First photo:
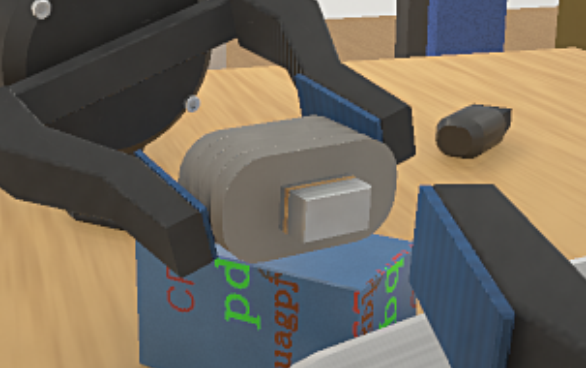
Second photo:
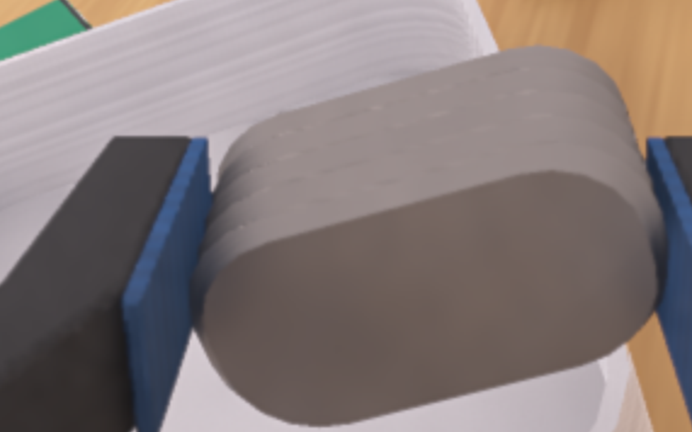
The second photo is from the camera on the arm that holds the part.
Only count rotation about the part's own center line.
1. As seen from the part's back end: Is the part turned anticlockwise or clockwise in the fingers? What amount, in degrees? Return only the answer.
anticlockwise, 17 deg
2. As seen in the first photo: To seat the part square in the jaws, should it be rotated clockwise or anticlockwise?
anticlockwise
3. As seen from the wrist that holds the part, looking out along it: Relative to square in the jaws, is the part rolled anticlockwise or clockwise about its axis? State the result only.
anticlockwise
